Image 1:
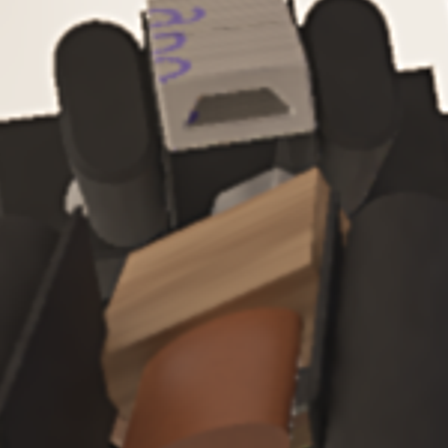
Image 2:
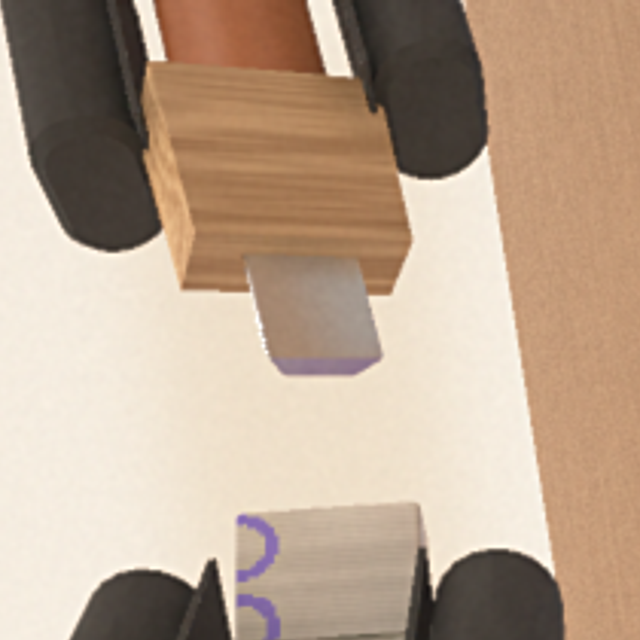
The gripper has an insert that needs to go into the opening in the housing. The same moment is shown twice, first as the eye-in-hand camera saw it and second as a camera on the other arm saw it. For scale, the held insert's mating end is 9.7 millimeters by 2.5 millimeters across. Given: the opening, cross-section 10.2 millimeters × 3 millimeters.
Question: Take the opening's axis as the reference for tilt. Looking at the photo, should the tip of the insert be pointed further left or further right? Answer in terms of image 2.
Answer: It should be pointed further left.
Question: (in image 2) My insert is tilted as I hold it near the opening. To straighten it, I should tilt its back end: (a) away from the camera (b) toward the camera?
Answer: b
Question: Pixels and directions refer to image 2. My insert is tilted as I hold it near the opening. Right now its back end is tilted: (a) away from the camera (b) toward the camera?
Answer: a
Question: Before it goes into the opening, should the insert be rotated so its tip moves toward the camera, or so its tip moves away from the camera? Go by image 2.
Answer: It should be rotated so its tip moves away from the camera.
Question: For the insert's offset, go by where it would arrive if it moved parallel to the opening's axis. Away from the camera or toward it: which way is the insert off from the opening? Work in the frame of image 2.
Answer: toward
